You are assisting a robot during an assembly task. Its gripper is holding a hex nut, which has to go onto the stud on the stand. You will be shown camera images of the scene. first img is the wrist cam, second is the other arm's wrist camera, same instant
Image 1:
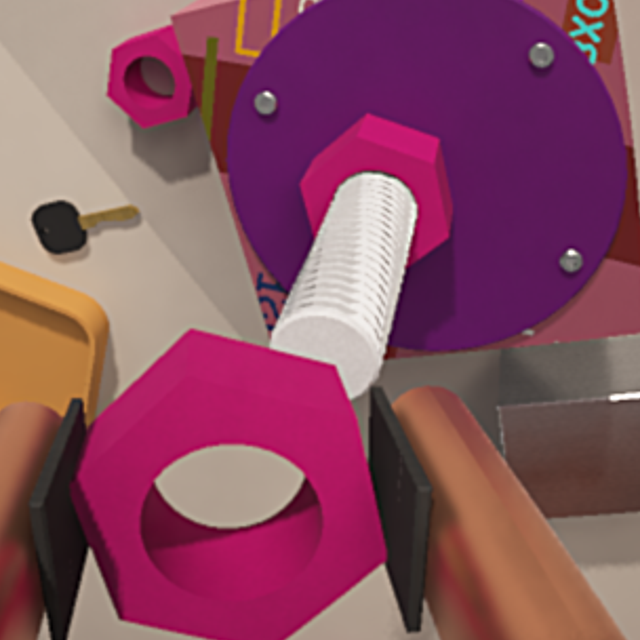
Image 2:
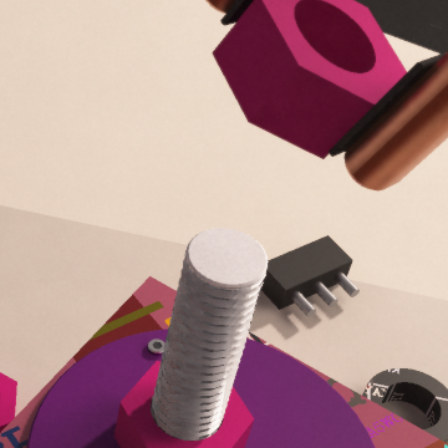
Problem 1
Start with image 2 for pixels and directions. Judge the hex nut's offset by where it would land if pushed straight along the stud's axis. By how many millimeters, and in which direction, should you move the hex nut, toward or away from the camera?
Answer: 11.7 mm toward the camera

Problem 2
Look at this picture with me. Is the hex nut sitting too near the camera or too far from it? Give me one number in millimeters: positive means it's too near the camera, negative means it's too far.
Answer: -11.7 mm

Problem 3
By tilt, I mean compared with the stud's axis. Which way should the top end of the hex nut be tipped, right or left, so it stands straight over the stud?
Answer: It should be tipped left.

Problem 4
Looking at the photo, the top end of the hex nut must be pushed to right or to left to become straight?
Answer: left

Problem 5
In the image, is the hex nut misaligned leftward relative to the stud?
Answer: No
